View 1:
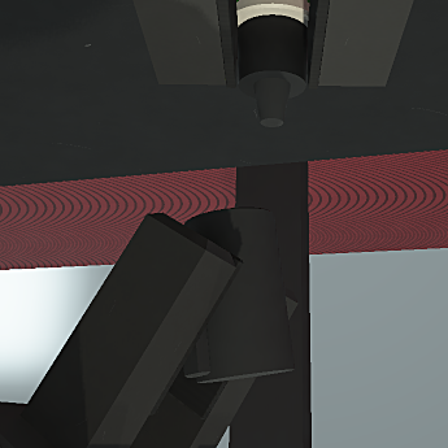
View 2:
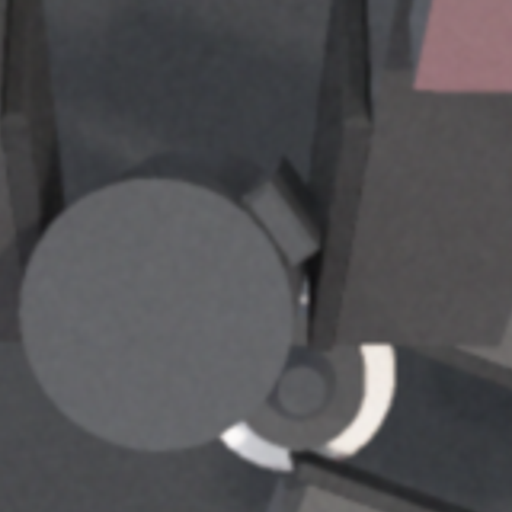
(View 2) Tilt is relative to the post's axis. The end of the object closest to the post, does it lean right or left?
It leans right.
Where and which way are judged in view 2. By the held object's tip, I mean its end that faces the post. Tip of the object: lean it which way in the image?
Left
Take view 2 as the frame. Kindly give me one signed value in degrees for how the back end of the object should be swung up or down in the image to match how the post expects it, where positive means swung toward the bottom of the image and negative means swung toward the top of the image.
-7°
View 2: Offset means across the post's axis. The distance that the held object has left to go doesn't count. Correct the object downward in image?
Yes
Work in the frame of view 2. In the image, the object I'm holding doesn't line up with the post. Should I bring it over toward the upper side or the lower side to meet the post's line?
lower
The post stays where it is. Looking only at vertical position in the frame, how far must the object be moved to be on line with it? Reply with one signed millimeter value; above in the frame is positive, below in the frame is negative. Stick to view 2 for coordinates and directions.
-13.2 mm
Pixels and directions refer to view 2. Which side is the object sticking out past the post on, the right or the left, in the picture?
left
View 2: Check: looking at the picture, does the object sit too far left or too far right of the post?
Too far left
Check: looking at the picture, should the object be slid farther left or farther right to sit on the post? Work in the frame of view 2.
Farther right
